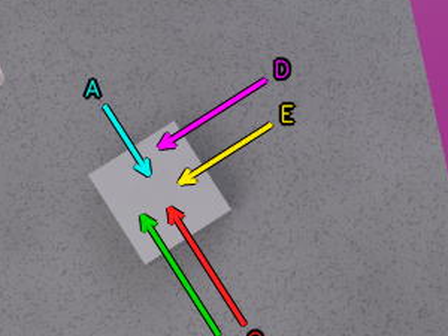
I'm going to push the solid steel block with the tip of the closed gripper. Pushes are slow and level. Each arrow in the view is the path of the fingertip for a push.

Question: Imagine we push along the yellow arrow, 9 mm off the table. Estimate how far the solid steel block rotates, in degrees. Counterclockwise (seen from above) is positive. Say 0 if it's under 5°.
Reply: 0
